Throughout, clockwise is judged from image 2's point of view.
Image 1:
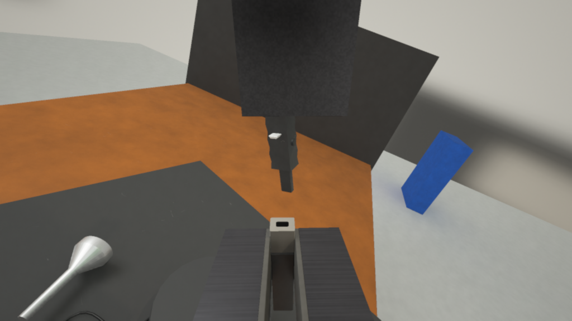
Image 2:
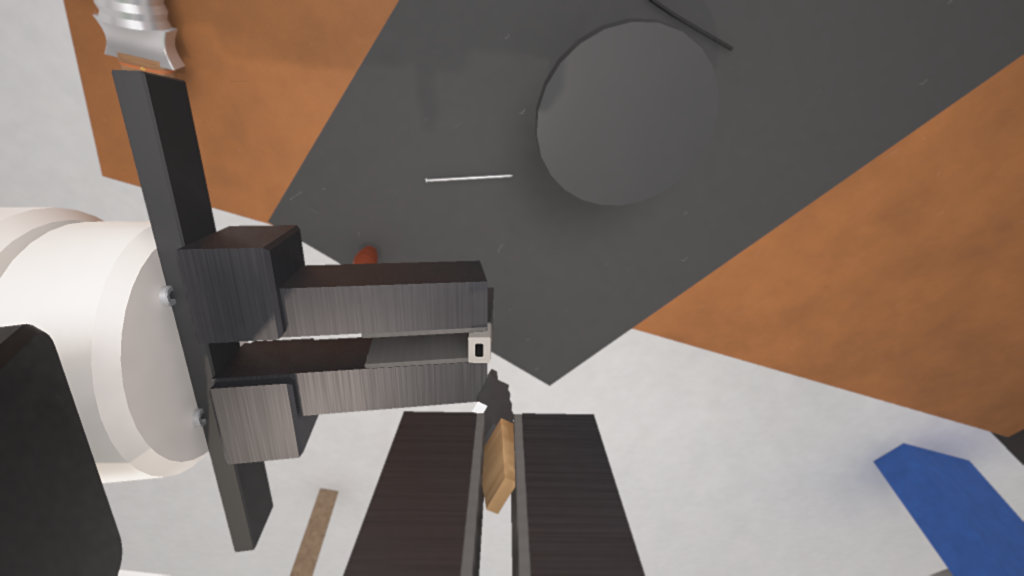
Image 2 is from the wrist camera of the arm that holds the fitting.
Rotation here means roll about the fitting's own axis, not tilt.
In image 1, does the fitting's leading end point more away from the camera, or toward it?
Away

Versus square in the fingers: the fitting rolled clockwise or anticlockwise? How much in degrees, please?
Clockwise, 27 degrees

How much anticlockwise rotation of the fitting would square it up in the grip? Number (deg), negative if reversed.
27
